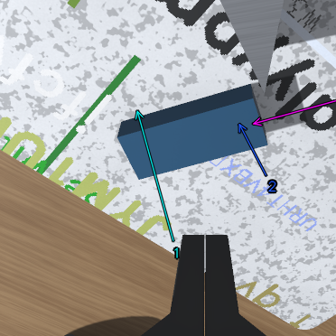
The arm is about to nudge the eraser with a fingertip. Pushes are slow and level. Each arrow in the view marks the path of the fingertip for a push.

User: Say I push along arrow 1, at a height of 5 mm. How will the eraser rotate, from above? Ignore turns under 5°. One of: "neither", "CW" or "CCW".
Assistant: CW
